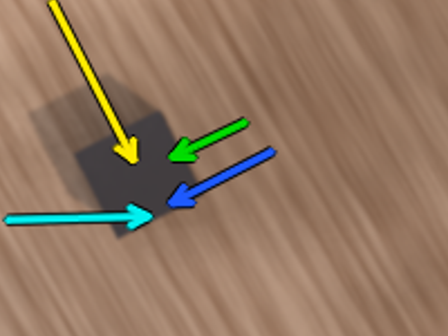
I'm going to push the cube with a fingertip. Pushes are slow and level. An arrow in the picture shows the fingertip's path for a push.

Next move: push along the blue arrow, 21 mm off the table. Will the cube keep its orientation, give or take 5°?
No
